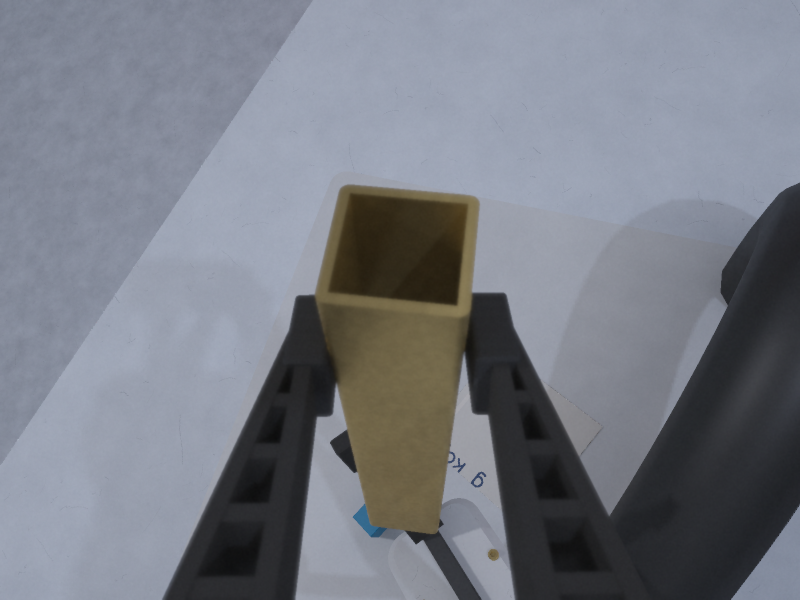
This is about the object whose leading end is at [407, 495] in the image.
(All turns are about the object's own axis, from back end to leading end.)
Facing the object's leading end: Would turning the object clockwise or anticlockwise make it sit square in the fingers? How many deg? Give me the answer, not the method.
8° clockwise
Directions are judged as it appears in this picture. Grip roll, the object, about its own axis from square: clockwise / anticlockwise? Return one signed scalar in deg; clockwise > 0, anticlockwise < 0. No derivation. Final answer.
8
